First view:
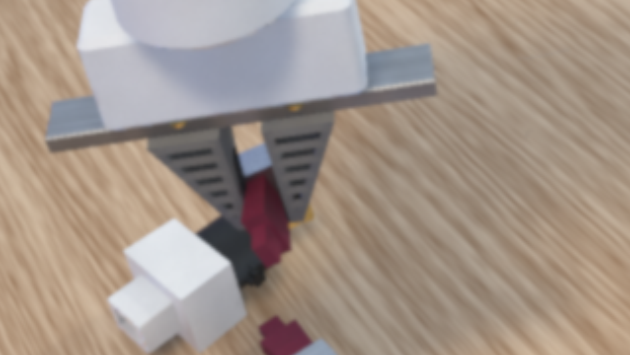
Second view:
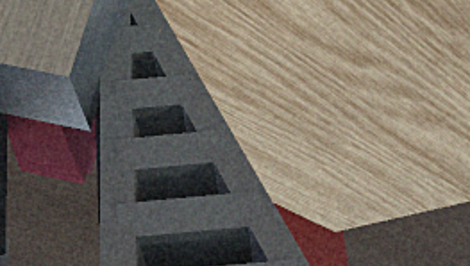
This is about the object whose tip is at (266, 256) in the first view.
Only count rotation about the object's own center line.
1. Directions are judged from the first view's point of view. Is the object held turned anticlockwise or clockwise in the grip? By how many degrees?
18° anticlockwise

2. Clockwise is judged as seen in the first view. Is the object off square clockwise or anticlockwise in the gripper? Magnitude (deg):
18° anticlockwise

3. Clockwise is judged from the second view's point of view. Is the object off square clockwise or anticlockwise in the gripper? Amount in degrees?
18° clockwise

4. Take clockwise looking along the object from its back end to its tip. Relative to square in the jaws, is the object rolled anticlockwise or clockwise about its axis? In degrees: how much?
18° clockwise
